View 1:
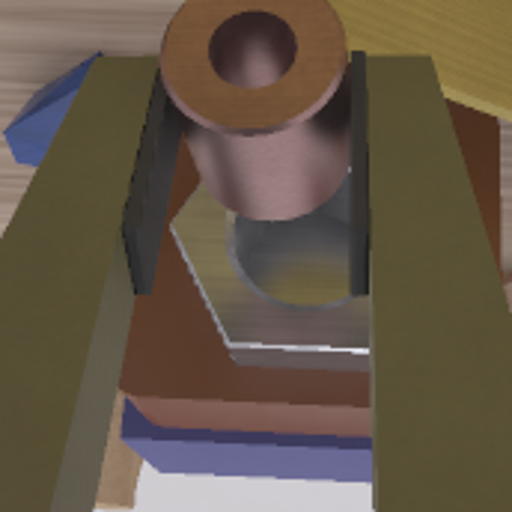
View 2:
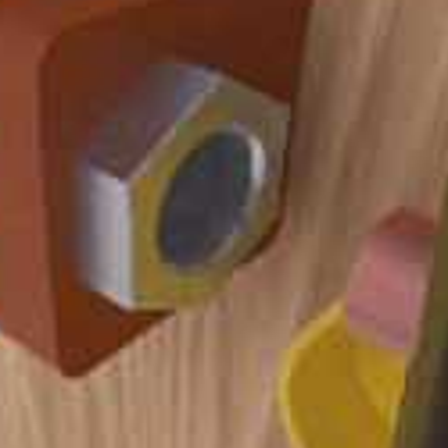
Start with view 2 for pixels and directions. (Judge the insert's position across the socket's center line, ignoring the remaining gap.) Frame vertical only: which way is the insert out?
Toward the top
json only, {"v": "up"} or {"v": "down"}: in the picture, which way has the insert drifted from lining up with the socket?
{"v": "up"}
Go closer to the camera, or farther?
Farther.
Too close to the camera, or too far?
Too close.
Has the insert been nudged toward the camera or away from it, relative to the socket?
Toward it
